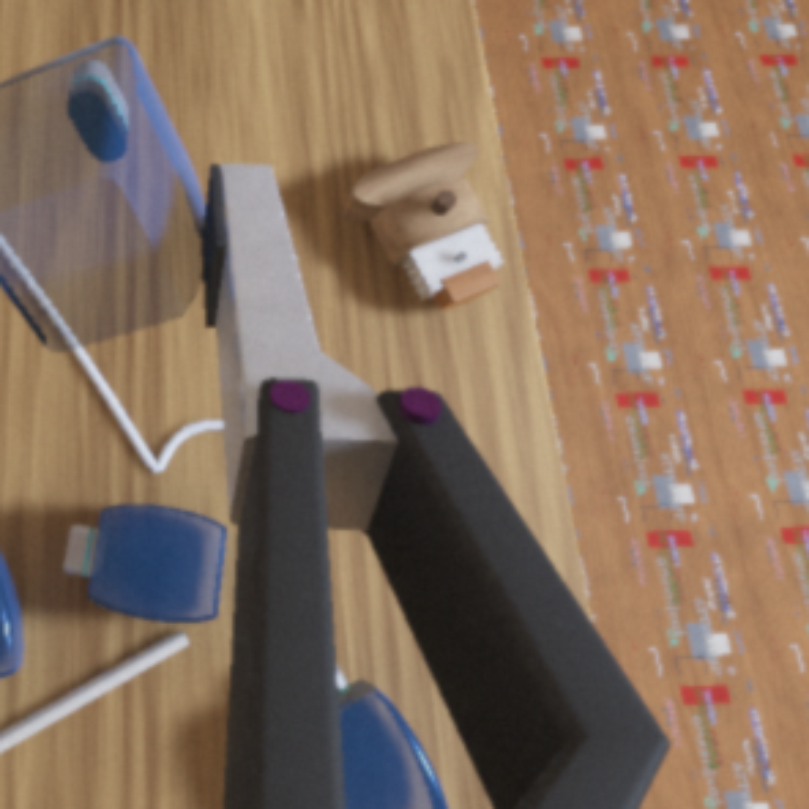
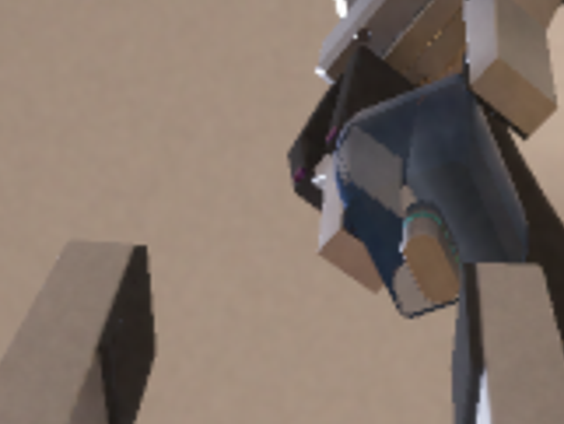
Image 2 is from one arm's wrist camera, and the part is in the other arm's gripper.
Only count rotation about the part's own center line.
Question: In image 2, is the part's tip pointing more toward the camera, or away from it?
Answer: toward

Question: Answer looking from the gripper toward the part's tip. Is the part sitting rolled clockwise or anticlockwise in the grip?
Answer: anticlockwise

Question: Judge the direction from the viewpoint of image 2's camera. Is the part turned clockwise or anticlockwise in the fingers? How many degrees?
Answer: clockwise, 26°
